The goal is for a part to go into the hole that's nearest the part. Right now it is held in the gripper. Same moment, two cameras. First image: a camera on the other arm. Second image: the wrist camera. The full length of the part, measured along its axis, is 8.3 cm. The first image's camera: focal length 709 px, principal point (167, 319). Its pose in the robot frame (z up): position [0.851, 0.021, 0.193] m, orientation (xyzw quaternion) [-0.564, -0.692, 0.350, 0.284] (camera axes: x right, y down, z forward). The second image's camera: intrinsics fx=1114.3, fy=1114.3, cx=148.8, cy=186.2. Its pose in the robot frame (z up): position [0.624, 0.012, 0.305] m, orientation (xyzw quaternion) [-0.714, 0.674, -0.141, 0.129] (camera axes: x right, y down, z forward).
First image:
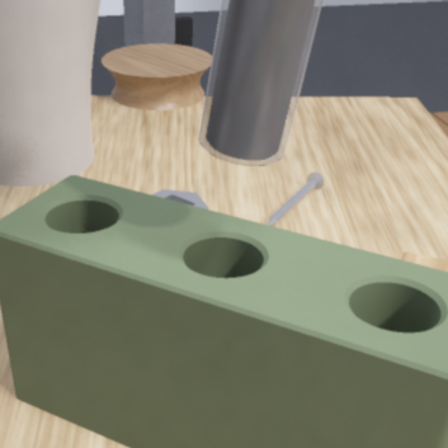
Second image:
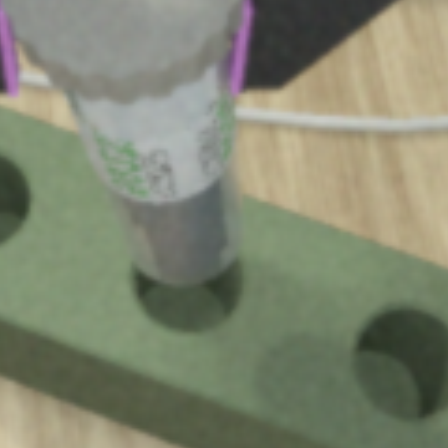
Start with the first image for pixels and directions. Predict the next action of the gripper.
Swing the part's top 8 degrees left, pivoting on its leading end. Shift the part 3 mm left. Then push it straight in.
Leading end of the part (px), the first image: (240, 149)
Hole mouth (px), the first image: (223, 253)
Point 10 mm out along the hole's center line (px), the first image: (225, 220)
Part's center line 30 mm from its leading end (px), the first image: (268, 18)
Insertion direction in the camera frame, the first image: [0.00, 0.80, 0.59]
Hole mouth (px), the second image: (189, 277)
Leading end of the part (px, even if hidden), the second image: (183, 228)
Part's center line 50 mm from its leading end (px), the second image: (153, 103)
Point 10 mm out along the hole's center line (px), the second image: (193, 261)
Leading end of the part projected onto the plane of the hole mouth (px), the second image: (175, 279)
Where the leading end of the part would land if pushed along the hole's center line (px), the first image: (234, 253)
